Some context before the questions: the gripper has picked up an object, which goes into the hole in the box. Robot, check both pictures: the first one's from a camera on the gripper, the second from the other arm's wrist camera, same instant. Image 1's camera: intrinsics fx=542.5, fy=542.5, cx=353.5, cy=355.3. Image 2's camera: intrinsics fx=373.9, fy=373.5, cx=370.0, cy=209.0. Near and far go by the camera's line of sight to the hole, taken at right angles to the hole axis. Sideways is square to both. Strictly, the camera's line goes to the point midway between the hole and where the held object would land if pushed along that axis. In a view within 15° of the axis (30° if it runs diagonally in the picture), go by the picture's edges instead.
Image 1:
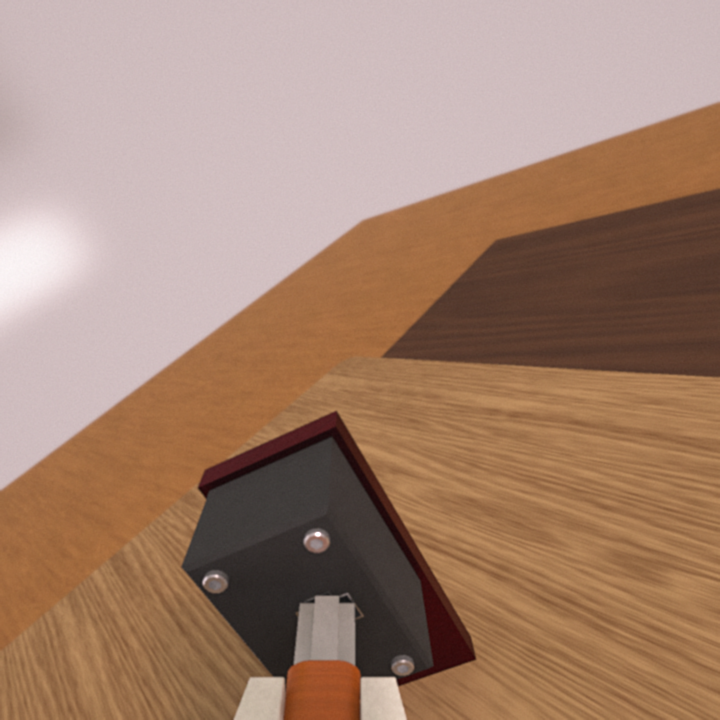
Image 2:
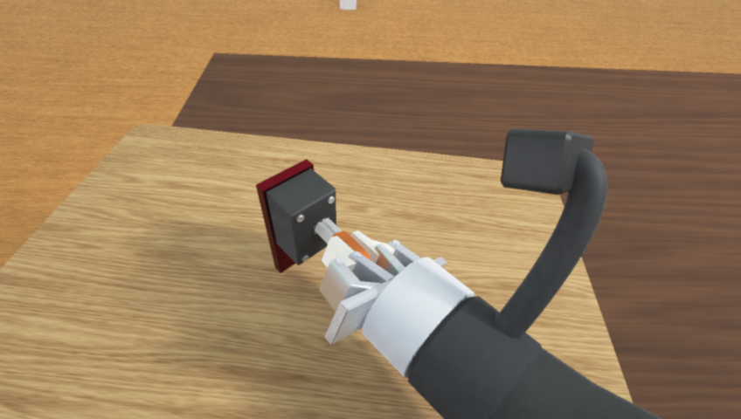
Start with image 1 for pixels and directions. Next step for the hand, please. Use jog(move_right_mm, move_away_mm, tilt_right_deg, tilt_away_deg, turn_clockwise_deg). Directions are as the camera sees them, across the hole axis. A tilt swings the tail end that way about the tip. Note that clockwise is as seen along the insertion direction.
jog(0.5, 0.8, 0, -3, -27)
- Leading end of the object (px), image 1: (327, 612)
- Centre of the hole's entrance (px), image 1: (329, 614)
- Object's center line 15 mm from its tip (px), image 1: (324, 681)
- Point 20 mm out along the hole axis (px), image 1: (326, 706)
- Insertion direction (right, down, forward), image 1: [-0.01, -0.40, 0.92]
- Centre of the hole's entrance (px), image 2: (322, 225)
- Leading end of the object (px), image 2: (322, 224)
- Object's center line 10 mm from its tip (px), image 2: (331, 234)
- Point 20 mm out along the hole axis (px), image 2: (341, 243)
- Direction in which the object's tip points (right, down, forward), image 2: [-0.67, -0.60, 0.45]
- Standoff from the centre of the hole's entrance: 0 mm
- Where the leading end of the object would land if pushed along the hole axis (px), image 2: (322, 224)
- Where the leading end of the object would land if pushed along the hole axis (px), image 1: (327, 611)
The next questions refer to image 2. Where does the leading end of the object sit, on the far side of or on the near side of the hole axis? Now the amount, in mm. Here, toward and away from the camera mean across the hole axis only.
1 mm to the near side
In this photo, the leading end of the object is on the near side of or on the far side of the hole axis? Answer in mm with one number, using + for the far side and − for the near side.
-1
